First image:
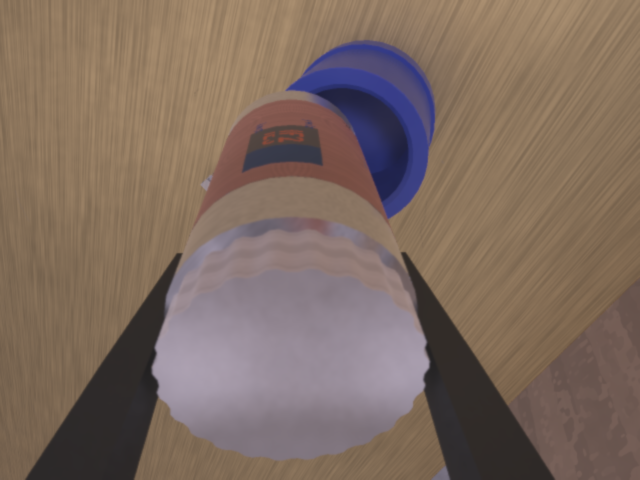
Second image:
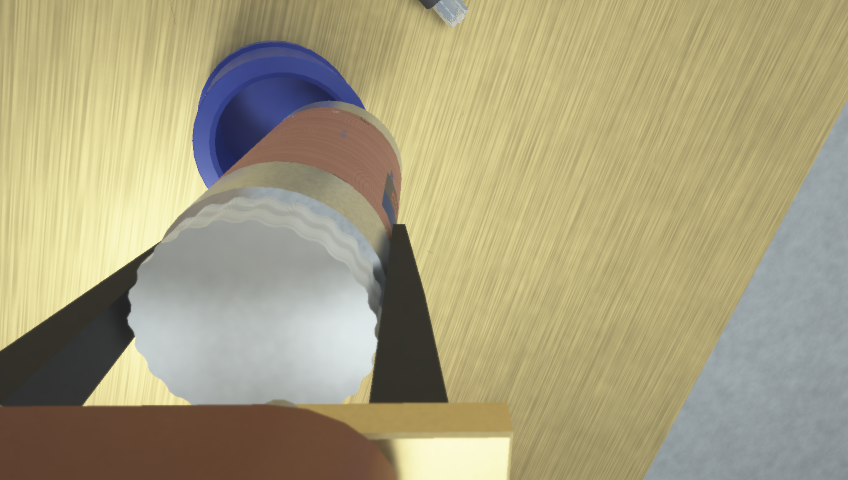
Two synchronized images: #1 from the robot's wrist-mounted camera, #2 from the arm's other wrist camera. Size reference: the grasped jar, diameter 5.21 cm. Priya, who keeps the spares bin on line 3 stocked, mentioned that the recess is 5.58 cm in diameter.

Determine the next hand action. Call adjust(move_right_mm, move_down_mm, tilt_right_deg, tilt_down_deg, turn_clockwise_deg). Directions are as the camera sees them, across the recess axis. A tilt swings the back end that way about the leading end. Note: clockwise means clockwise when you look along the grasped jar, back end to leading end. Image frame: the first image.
adjust(16.6, 5.1, -16, 0, 0)
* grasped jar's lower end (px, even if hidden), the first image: [292, 157]
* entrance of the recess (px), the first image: [342, 156]
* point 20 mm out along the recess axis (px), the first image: [333, 174]
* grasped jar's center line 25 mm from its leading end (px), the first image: [293, 182]
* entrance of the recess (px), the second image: [287, 148]
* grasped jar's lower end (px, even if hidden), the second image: [335, 167]
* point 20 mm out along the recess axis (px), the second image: [290, 160]
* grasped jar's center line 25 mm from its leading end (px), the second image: [325, 188]
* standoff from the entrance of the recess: 19 mm
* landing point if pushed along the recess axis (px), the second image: [329, 155]
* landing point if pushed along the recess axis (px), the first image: [305, 141]

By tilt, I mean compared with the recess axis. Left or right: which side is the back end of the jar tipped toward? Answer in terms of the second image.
Left

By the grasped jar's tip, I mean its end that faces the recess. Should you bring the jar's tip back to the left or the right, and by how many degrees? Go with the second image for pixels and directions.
The left, 16°

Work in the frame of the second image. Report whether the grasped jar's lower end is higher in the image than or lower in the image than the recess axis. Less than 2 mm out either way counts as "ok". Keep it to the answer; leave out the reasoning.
lower

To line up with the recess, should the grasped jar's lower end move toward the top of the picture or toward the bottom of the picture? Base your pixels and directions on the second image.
up
